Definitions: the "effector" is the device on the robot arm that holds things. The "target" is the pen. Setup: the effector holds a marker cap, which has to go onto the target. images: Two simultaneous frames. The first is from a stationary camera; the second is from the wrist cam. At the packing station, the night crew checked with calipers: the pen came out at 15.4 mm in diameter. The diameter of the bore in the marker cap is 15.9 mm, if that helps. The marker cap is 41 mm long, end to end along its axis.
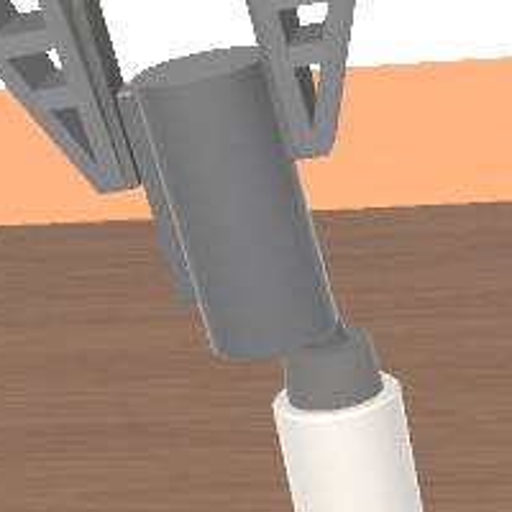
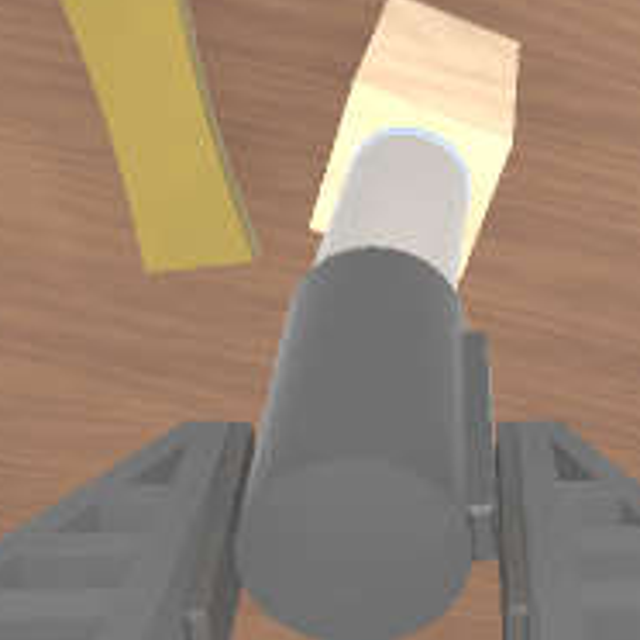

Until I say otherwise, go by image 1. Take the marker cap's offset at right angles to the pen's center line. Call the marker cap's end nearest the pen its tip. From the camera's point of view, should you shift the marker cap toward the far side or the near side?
The far side
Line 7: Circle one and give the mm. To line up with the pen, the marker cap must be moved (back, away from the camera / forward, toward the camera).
Back, away from the camera, 14.4 mm
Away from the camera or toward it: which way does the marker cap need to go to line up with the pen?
away
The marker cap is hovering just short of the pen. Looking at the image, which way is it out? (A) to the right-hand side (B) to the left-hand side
B
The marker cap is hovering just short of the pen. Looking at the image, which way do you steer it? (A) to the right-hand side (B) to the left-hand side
A
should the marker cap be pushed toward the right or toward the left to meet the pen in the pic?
toward the right
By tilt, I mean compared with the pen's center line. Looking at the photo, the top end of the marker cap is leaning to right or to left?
left
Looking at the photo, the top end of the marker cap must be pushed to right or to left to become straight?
right
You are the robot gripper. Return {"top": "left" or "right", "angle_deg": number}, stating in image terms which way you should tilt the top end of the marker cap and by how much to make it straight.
{"top": "right", "angle_deg": 3.8}
